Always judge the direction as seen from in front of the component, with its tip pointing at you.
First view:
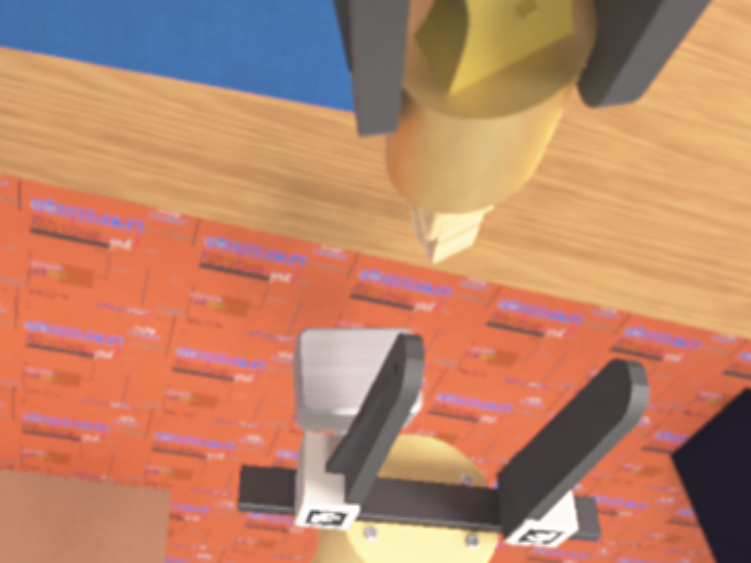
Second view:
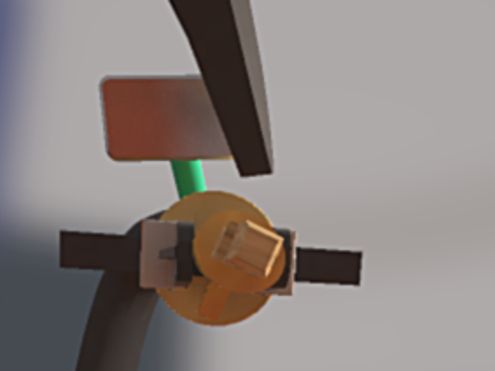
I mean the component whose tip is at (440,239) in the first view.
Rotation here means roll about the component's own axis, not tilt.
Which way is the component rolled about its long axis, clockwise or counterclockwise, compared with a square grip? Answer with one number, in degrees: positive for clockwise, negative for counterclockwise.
+21
